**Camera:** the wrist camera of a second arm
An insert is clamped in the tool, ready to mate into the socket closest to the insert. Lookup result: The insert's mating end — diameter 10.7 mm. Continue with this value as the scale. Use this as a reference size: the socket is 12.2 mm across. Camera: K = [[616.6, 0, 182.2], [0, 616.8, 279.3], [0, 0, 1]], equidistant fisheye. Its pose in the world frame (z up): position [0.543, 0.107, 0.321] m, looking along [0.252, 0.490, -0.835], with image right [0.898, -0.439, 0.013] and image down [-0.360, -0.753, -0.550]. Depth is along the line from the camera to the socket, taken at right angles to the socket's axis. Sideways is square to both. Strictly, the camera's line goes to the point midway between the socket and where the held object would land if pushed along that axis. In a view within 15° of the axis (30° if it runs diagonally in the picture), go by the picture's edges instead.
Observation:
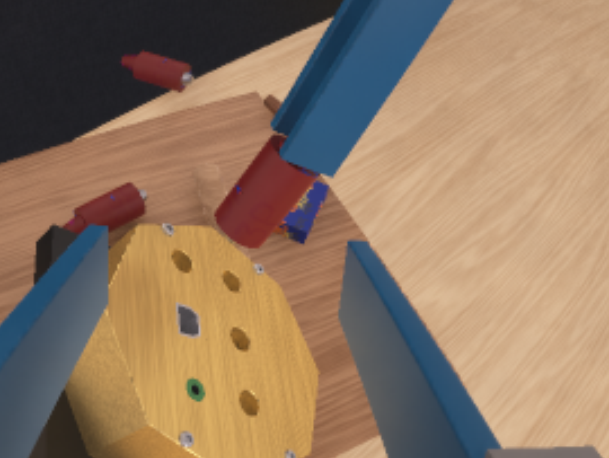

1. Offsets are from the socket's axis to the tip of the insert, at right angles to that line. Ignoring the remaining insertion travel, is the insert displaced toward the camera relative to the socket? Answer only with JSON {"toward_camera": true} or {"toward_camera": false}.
{"toward_camera": true}
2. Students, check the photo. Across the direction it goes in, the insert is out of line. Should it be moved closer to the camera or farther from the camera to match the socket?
Farther
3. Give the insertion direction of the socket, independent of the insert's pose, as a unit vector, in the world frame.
[-0.58, 0.23, -0.78]
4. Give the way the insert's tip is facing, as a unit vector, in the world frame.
[-0.52, 0.03, -0.85]
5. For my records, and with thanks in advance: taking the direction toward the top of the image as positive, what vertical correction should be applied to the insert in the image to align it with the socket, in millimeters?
+4.8 mm
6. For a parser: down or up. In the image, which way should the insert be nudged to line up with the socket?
up
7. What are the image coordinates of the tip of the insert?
[230, 238]
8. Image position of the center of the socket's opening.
[182, 261]
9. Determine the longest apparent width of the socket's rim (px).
26 px
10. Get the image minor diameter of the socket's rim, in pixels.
16 px
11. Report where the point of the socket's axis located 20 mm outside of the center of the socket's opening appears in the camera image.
[211, 238]
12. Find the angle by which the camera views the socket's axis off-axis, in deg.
53°
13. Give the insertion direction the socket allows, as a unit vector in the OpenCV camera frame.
[-0.63, 0.47, 0.62]
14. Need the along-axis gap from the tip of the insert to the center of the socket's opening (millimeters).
31.8 mm
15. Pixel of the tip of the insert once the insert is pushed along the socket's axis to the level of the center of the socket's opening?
[182, 274]
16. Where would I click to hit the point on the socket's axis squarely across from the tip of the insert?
[229, 225]
